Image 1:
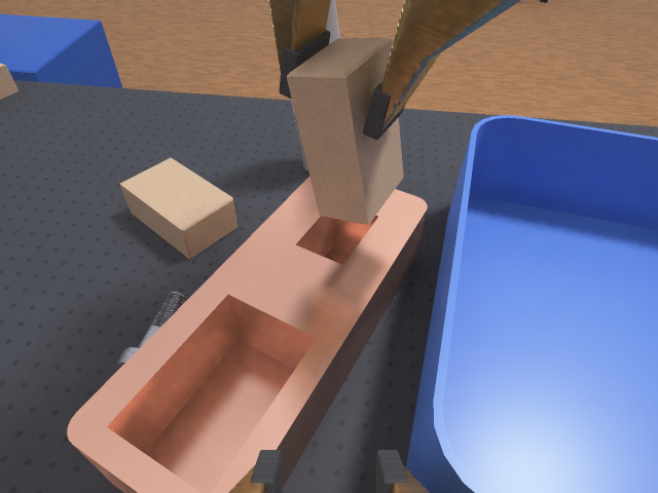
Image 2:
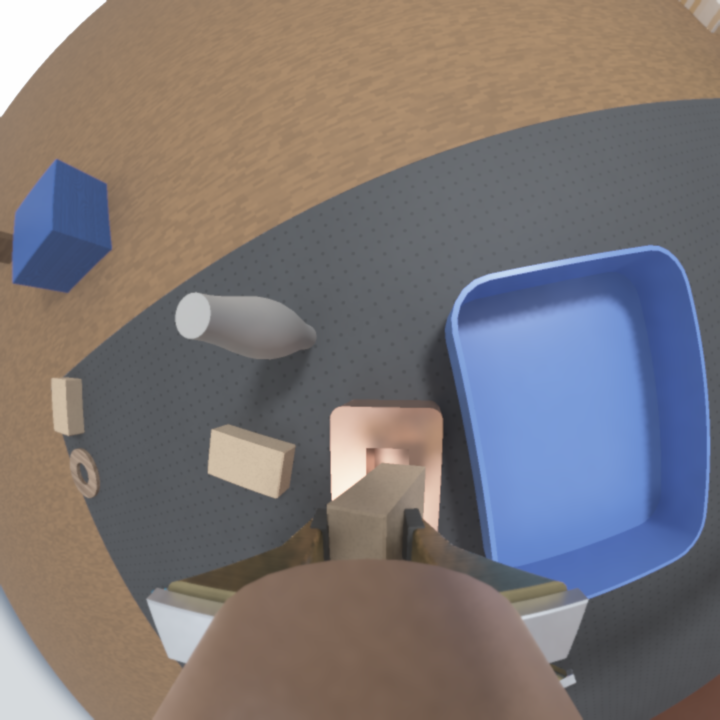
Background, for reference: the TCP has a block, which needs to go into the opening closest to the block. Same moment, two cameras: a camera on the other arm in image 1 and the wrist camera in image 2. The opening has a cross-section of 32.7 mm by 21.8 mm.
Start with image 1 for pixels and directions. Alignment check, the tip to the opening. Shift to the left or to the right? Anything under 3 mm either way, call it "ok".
Left

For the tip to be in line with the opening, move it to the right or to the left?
Left

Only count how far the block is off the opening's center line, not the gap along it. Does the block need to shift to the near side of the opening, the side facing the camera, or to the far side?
far

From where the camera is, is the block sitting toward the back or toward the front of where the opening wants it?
front

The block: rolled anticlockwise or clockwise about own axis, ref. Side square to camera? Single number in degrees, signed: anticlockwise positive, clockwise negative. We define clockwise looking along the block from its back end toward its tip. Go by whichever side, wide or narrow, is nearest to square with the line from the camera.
-31

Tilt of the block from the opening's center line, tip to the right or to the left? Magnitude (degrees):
Right, 12 deg

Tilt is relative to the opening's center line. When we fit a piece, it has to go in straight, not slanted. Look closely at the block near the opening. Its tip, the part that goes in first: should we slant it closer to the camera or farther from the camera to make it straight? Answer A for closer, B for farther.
B

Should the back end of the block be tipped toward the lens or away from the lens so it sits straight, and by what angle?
Toward the lens, 5°
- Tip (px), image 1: (362, 197)
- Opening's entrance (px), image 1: (338, 230)
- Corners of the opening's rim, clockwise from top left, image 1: (334, 199), (378, 216), (343, 265), (295, 244)
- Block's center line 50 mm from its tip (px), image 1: (341, 62)
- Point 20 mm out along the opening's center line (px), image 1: (340, 192)
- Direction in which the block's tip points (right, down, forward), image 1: [0.18, 0.76, 0.63]
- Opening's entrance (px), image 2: (387, 479)
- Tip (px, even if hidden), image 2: (403, 496)
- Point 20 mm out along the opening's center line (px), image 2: (382, 493)
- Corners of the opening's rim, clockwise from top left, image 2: (366, 447), (409, 449), (407, 508), (366, 506)
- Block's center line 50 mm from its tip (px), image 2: (358, 549)
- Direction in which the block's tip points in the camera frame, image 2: [0.38, -0.01, 0.93]
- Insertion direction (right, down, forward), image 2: [0.17, 0.00, 0.99]
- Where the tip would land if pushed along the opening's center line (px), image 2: (406, 480)
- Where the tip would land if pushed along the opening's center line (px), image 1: (359, 238)
